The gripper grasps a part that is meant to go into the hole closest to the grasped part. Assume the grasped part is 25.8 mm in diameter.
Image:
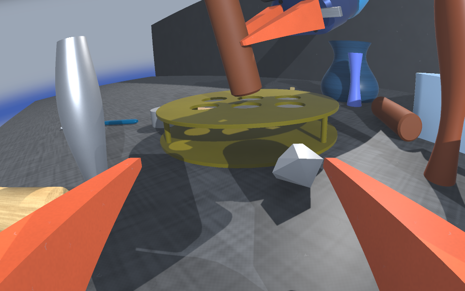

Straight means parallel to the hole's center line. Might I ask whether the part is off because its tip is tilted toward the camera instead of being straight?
No
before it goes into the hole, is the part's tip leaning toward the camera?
no
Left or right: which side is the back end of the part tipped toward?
Left
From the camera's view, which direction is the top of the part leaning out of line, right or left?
Left
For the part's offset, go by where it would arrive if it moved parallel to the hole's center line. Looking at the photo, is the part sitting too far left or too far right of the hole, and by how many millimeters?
Too far right, 1.3 mm
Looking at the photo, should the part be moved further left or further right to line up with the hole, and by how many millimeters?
Further left, 1.3 mm
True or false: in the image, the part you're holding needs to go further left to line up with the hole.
True
